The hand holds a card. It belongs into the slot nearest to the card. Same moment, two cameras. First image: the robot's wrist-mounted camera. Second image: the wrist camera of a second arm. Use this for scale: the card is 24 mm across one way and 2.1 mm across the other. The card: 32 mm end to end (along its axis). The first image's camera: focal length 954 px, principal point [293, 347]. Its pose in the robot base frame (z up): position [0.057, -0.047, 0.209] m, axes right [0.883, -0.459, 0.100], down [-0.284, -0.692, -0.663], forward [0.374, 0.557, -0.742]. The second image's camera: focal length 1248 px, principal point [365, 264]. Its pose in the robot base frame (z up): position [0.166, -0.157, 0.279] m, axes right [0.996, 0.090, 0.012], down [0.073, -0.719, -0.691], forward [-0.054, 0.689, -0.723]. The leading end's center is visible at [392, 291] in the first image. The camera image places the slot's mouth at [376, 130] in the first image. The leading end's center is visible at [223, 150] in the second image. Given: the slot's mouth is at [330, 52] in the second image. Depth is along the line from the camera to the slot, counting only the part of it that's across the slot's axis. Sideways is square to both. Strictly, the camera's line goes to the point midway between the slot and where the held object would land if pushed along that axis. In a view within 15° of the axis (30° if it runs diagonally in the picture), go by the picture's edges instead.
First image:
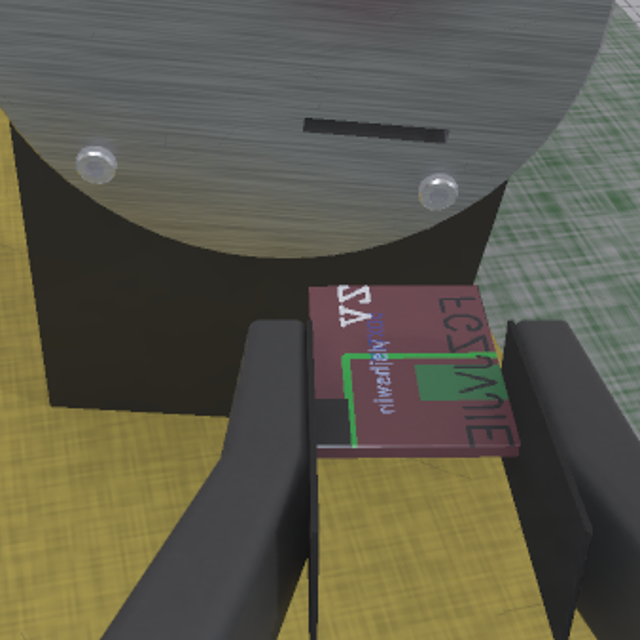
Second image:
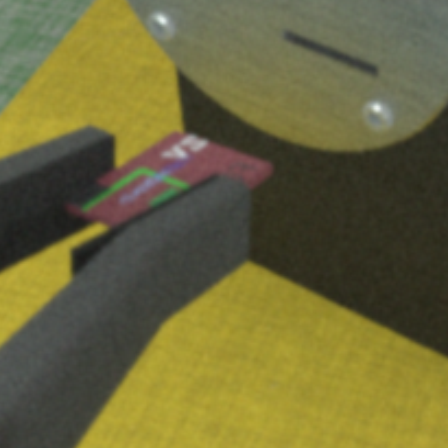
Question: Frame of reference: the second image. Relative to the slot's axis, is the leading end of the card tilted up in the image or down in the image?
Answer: down
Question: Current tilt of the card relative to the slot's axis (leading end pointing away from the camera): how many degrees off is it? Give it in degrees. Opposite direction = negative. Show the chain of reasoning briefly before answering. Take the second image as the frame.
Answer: If it were straight, the card would be seen about 55° from end-on
It's seen about 48° from end-on
Its tail end leans 55 - 48 = 7° toward the camera, so its leading end points away from the camera
=> 7
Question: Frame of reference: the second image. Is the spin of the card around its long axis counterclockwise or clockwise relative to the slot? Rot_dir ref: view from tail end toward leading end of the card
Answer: counterclockwise
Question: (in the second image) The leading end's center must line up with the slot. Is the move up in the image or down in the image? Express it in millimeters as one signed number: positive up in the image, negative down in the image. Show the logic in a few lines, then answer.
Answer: Leading end at [223, 150], slot at [330, 52]
Gap along the axis ≈ 38.4 mm
Pushed straight in, it lands at [330, 52]
Its miss has a component of 0.2 px down in the image
Scale that way ≈ 4.67 px/mm
Offset = 0.2 / 4.67 = 0.0 mm
=> 0.0
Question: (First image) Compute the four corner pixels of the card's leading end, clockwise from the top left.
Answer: [308, 285], [477, 284], [475, 296], [308, 297]
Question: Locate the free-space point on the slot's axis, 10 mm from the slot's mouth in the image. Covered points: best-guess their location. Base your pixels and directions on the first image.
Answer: [379, 167]
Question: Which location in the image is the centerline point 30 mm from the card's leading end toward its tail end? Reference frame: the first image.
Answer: [415, 440]
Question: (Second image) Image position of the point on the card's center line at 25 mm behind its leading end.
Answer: [140, 208]
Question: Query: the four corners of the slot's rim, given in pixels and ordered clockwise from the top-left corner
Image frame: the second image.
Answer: [283, 28], [378, 66], [378, 77], [283, 39]
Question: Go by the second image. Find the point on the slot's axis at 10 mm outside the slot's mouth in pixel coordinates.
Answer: [303, 76]
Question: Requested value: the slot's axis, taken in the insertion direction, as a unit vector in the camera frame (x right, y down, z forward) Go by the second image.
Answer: [0.54, -0.61, 0.59]
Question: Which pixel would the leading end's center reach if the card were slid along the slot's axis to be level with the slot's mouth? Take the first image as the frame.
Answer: [376, 130]
